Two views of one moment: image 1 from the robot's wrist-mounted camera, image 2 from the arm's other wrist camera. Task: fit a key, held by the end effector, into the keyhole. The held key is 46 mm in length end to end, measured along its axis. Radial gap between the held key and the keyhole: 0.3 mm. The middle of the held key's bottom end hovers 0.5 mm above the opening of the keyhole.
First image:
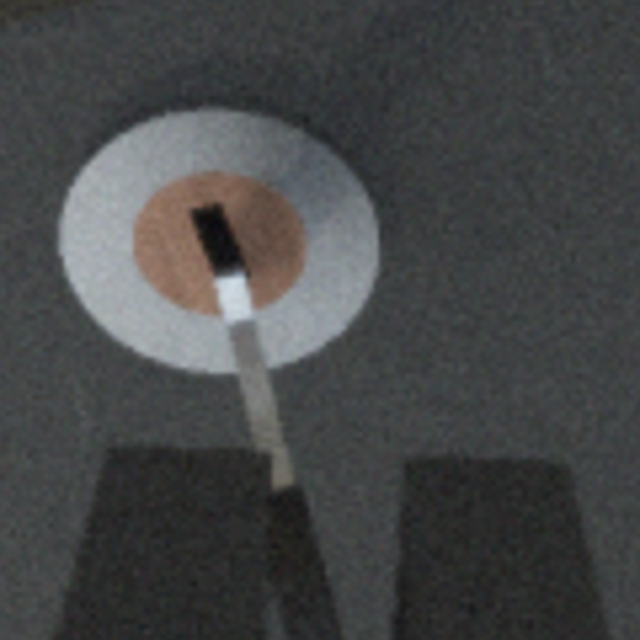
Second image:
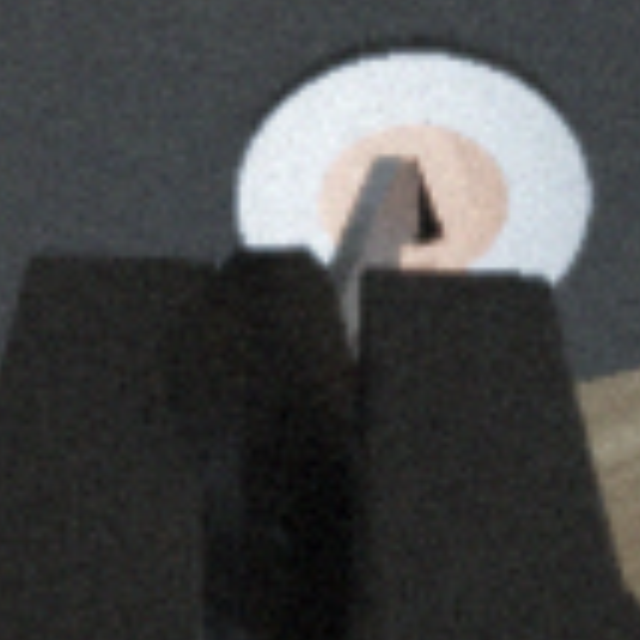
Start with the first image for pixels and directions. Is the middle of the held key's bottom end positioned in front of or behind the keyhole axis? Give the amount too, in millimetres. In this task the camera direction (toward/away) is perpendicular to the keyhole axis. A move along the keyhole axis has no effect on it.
2.1 mm behind
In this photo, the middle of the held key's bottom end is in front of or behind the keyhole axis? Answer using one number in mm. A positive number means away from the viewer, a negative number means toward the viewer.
+2.1
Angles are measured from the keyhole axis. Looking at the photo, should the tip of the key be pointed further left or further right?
It should be pointed further right.
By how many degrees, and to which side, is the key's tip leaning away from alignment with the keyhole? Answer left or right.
14.1 degrees, left
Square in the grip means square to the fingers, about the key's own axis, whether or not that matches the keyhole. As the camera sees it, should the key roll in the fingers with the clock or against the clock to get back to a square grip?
with the clock
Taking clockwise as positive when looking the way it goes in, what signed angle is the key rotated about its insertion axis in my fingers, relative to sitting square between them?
-11.3°
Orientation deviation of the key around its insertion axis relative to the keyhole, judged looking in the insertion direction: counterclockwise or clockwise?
clockwise
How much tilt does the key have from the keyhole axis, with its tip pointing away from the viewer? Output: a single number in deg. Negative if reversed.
-7.9
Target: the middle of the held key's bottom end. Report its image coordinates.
(230, 275)
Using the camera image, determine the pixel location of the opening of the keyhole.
(219, 245)
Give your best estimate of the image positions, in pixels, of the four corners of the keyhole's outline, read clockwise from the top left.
(187, 210), (220, 201), (252, 279), (218, 287)
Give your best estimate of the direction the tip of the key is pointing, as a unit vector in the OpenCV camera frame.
[-0.19, -0.55, 0.81]
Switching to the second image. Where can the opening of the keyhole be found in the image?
(413, 203)
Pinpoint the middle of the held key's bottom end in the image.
(403, 179)
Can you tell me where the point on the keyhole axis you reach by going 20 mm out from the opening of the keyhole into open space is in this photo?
(430, 424)
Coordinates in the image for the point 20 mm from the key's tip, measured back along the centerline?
(337, 344)
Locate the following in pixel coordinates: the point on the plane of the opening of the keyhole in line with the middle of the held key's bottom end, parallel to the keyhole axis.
(403, 174)
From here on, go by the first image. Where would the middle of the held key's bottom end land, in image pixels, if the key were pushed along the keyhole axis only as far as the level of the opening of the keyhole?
(230, 271)
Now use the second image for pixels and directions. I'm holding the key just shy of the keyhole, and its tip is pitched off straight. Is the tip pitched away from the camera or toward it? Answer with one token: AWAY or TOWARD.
AWAY
